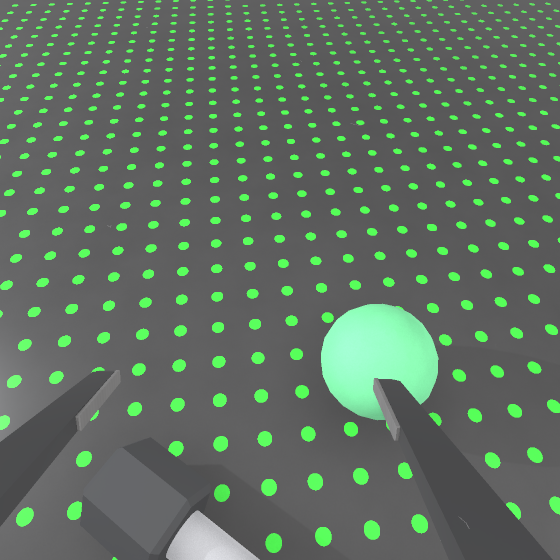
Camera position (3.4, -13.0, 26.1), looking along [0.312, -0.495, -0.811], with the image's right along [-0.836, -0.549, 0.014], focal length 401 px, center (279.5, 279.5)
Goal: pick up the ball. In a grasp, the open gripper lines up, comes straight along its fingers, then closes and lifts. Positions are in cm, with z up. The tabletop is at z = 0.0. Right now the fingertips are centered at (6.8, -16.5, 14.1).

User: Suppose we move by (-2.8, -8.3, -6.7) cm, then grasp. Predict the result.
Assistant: The fingers miss it, and close on air.
